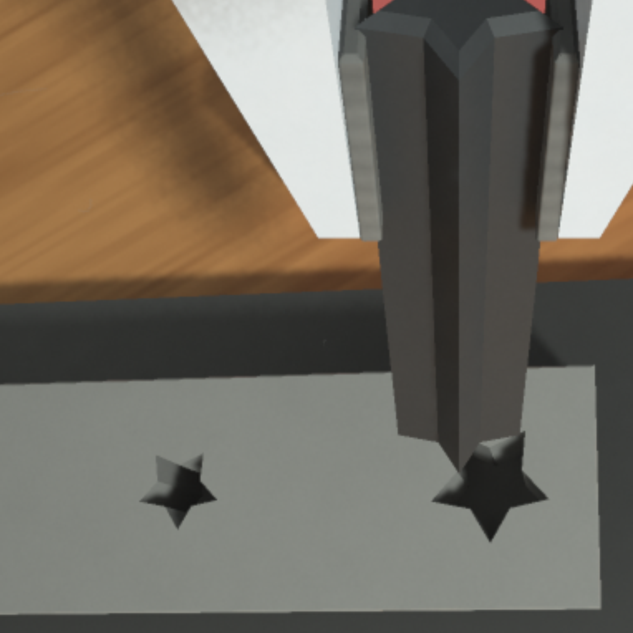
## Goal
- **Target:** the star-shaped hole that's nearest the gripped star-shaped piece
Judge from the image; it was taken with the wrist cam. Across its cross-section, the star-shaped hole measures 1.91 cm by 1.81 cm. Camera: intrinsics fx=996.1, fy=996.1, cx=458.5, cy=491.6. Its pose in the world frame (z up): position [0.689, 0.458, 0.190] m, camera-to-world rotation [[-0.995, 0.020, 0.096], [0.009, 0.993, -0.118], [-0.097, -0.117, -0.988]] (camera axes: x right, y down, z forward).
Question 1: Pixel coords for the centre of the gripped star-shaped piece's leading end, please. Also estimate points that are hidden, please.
(459,421)

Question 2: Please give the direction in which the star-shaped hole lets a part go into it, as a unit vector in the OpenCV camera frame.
[0.10, 0.12, 0.99]

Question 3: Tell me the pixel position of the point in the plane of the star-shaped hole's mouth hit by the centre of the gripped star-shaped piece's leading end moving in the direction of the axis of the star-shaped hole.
(479,462)

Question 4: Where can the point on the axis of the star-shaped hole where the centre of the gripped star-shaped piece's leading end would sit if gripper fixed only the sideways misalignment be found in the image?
(471,446)

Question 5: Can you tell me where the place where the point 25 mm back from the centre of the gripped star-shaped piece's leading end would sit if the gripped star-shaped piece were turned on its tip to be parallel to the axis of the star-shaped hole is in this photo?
(435,376)

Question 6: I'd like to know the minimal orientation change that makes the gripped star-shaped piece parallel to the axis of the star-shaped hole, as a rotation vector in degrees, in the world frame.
[-21, 6, 0]

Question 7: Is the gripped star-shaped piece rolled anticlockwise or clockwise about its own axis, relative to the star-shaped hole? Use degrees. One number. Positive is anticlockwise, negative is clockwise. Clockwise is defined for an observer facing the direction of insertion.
0.5

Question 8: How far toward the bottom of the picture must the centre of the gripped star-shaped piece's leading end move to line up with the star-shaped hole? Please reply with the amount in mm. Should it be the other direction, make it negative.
3

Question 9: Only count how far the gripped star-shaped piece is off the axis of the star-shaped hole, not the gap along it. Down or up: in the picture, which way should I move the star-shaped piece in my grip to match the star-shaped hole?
down

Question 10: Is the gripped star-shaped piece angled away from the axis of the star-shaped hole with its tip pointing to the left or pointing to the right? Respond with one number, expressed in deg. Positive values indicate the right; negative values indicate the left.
-5.2

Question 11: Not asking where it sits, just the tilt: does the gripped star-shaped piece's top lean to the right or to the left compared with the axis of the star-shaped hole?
right

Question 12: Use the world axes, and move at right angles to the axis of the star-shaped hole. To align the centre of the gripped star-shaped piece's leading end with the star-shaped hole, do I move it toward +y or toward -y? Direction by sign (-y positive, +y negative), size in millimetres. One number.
-3

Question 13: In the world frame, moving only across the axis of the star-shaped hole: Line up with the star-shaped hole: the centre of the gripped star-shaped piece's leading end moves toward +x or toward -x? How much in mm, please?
-x, 2 mm

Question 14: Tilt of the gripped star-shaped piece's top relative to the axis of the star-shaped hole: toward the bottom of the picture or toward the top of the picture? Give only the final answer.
up

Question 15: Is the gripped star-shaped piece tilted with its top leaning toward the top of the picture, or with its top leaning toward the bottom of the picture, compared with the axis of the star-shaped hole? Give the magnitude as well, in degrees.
up, 20.5°

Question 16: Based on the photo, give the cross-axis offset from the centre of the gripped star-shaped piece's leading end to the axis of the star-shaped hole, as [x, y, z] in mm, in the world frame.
[-1.5, 3.2, 0.0]
